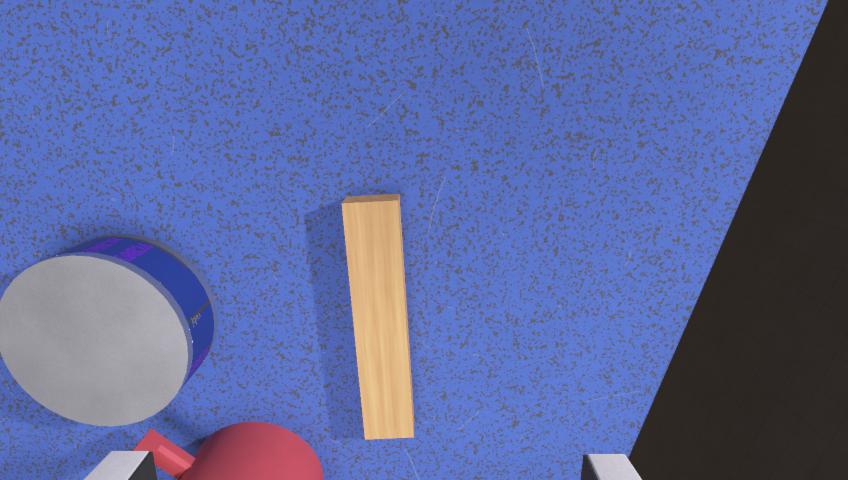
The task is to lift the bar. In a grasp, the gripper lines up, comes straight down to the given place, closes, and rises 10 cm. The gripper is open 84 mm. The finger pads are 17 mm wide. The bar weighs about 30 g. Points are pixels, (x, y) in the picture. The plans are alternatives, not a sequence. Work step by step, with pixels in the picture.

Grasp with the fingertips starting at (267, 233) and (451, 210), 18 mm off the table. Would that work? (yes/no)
Way in: clear.
Between the pads: nothing. They close 3 mm short of it.
Answer: no

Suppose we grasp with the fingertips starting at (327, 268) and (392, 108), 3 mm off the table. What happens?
Way in: clear.
The fingers overlap it by 12 mm from their tips.
They only catch its edge, so the first finger pushes it aside.
Answer: A finger catches its edge, and pushes it aside.

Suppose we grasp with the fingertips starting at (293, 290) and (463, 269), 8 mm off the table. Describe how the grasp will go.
Way in: clear.
The fingers overlap it by 8 mm from their tips.
Width at the pads: 26 mm
Once gripped, the pads press on it head-on.
Weight: about 30 g
Center of mass: (381, 321), 23 mm horizontally from the middle of where it's gripped
The pads can hold that.
Answer: It's held firmly, and lifts cleanly.

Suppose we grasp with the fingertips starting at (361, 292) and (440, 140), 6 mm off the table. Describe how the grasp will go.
Way in: a finger hits the bar at (350, 296).
Answer: A finger hits the bar on the way in.

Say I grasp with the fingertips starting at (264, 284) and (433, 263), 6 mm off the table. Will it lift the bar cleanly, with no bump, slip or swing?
Way in: clear.
The fingers overlap it by 9 mm from their tips.
Width at the pads: 26 mm
Once gripped, the pads press on it head-on.
Weight: about 30 g
Center of mass: (381, 321), 26 mm horizontally from the middle of where it's gripped
The pads can hold that.
Answer: Yes

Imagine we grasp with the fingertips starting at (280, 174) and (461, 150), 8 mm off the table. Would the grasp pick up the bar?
Way in: clear.
Between the pads: nothing. They close 7 mm to the side of it.
Answer: No
